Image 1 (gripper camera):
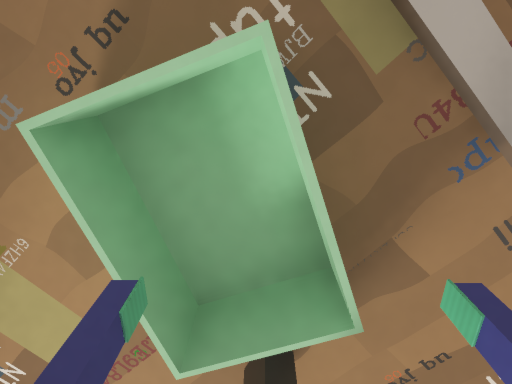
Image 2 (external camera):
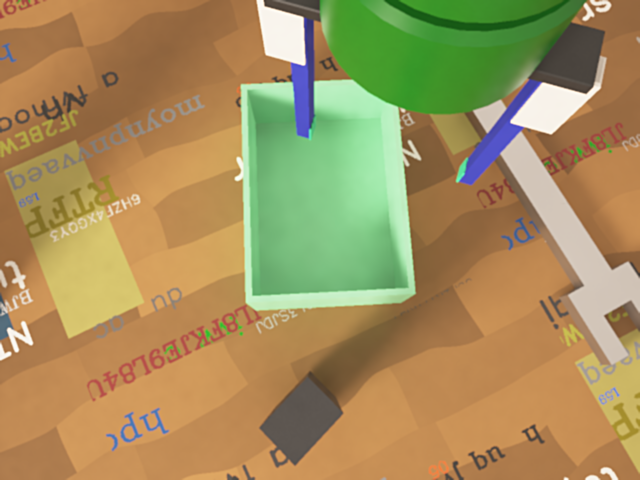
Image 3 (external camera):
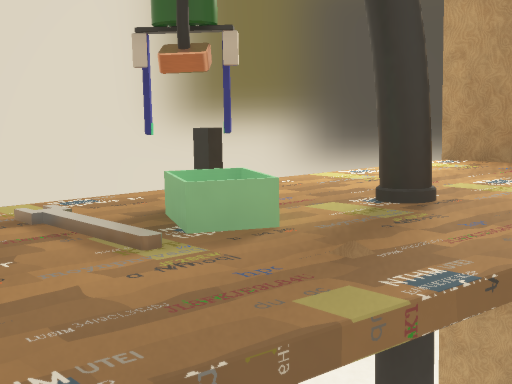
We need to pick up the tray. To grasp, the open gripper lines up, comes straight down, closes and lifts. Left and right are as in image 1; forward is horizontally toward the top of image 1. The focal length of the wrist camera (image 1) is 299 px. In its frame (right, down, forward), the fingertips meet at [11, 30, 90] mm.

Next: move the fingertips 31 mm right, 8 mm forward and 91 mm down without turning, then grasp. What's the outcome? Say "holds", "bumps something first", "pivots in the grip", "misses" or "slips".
holds
